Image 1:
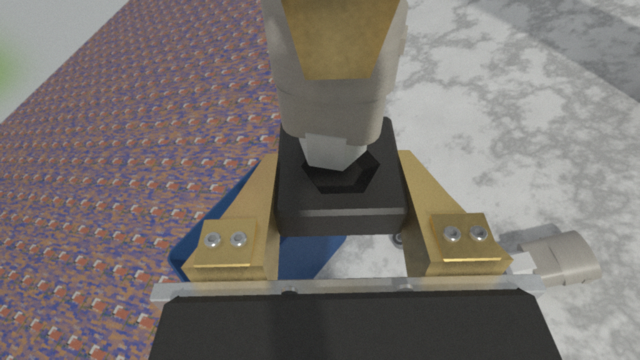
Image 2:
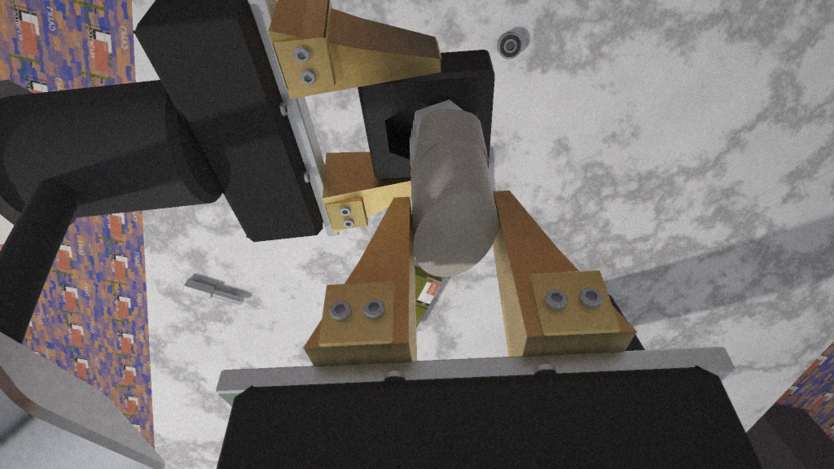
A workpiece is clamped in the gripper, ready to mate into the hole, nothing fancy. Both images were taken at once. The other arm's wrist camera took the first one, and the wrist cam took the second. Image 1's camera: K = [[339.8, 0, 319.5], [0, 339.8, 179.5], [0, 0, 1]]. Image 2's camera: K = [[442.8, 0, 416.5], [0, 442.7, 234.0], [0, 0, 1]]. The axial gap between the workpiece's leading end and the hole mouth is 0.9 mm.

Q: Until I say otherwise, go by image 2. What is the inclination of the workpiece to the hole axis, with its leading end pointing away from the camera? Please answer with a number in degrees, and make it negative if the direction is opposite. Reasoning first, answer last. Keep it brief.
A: If it were straight, the workpiece would be seen about 36° from end-on
It's seen about 36° from end-on
Its tail end leans 36 - 36 = 0°
Answer: 0
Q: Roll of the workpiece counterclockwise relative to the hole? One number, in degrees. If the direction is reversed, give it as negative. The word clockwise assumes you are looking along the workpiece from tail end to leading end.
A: -14
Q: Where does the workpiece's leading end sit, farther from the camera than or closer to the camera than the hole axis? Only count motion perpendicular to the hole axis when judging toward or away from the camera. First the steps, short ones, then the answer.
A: Image 2: leading end at (441, 128), hole at (420, 134)
Image 1: leading end at (332, 147), hole at (340, 165)
Let g be the gap along the axis, d the offset away from image 2's camera, and s the offset to the right in image 2
s ≈ 8.7 mm
In image 2 it looks -2.1 mm out along the axis: 0.59 g + 0.8 d - 0.03 s = -2.1
In image 1 it looks -3.7 mm across the axis (right is positive): 1.0 d - 0.08 s = -3.7
Solving: g = 1.0 mm, d = -3.0 mm
Answer: Closer
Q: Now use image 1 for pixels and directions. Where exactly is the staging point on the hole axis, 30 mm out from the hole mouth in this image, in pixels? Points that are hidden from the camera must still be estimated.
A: (342, 105)
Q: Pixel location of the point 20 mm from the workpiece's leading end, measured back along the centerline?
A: (332, 108)
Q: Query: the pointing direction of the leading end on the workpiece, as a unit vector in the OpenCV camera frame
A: [0.03, 0.62, 0.79]
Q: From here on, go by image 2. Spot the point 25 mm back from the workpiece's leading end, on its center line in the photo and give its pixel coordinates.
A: (446, 169)
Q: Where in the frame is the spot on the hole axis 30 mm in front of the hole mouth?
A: (422, 185)
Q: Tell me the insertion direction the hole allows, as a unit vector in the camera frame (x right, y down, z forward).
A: [-0.02, -0.76, 0.65]
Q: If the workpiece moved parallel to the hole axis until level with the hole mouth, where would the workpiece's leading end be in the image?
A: (441, 127)
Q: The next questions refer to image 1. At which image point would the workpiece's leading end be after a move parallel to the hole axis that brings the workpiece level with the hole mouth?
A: (332, 149)
